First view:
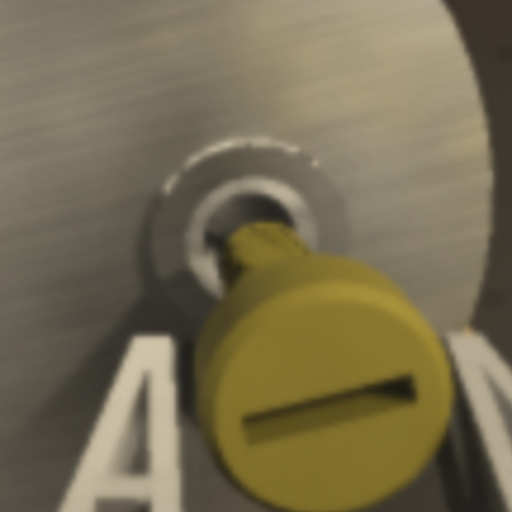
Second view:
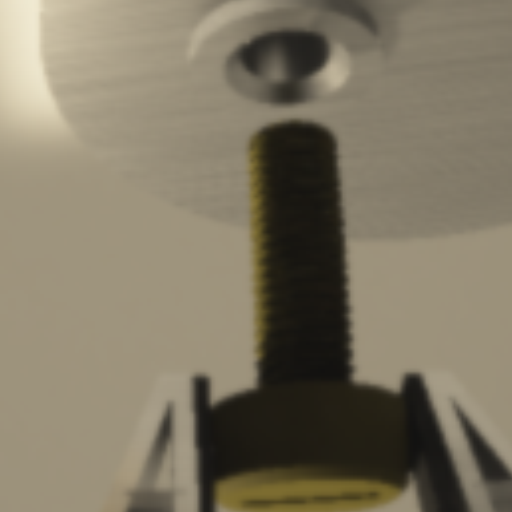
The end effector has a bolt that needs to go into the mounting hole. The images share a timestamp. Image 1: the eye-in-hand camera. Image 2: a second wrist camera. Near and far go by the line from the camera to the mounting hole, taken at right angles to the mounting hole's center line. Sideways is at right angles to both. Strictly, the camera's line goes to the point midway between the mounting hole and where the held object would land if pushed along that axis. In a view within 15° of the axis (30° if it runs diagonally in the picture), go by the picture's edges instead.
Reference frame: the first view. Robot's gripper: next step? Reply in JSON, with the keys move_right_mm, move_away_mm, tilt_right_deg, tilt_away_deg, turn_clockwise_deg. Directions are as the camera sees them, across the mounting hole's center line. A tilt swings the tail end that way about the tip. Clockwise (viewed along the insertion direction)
{"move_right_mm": -0.1, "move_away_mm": -0.1, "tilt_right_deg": 0, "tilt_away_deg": 0, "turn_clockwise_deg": 0}

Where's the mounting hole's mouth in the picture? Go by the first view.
(252, 242)

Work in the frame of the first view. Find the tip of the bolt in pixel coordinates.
(264, 266)

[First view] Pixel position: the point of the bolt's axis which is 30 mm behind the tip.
(310, 367)

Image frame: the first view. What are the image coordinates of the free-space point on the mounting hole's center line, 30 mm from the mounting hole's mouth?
(289, 327)

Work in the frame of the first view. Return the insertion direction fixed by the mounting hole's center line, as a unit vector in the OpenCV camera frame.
[0.01, -0.15, 0.99]

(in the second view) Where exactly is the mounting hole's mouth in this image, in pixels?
(287, 69)

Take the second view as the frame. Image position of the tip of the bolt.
(292, 142)

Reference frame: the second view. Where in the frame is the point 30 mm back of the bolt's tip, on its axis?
(306, 408)

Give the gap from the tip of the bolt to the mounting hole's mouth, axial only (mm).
9.9 mm

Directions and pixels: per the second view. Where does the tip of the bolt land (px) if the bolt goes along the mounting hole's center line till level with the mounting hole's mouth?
(285, 68)

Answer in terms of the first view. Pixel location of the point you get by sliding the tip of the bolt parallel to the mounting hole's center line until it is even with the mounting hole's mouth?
(253, 242)
